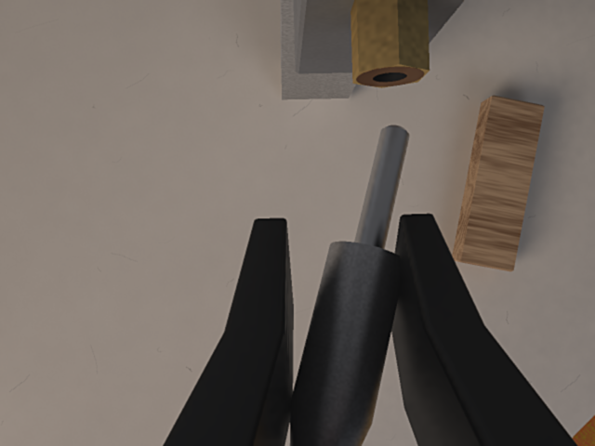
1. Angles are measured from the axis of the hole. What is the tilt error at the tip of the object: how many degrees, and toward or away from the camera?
18° away from the camera
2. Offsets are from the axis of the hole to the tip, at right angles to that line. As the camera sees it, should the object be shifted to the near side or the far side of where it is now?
the far side
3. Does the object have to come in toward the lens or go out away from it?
out
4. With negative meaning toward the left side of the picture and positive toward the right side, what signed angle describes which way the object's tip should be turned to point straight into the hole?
-13°
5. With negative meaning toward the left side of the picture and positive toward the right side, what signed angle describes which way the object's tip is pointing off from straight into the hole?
+13°
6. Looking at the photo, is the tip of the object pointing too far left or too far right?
It's pointing too far right.
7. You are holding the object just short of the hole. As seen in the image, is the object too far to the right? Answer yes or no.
Yes
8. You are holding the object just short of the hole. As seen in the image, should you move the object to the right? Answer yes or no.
No
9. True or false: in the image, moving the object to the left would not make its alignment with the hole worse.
True
